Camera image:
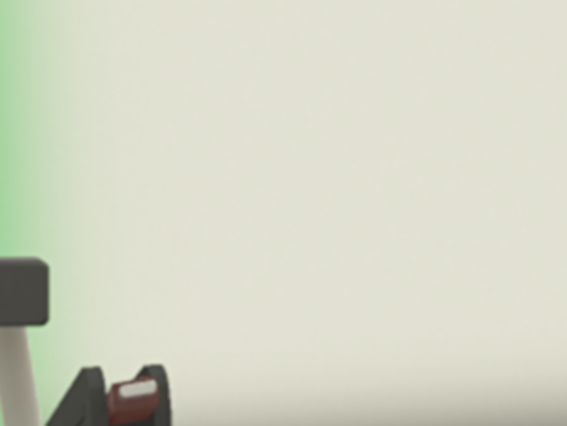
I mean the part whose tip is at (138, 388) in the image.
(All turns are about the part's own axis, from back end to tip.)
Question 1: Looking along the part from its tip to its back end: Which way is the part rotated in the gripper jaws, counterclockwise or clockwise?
Counterclockwise

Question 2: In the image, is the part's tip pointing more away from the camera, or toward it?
Toward

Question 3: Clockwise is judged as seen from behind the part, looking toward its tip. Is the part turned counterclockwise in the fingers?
No
